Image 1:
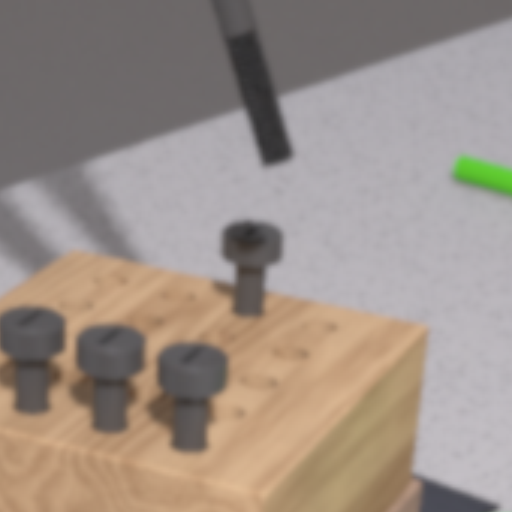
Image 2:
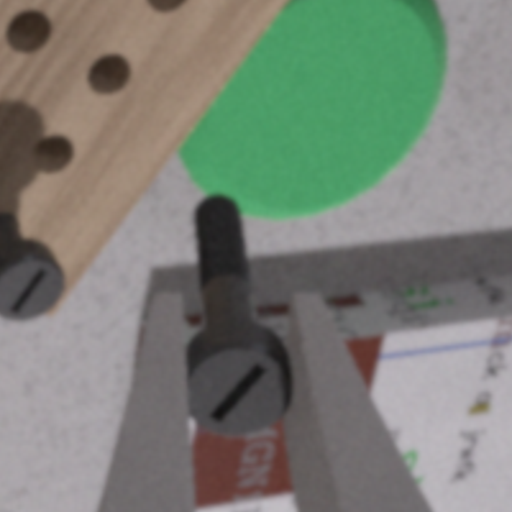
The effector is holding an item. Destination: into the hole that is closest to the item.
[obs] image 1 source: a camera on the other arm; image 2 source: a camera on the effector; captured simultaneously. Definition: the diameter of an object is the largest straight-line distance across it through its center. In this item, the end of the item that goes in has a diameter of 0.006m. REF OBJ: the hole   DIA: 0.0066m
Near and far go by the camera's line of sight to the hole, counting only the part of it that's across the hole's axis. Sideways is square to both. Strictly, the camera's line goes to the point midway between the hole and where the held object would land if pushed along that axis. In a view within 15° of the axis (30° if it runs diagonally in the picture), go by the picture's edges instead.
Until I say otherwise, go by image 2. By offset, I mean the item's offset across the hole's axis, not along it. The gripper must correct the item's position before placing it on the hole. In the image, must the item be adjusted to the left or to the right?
To the left
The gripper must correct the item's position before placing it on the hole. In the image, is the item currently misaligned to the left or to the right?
To the right
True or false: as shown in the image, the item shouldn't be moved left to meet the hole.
False
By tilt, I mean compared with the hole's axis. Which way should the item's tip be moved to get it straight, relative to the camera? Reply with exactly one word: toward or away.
toward
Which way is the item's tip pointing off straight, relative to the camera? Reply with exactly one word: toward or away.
away
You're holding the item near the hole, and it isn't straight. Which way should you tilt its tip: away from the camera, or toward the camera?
toward
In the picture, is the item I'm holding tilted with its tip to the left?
No
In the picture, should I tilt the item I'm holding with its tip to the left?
Yes
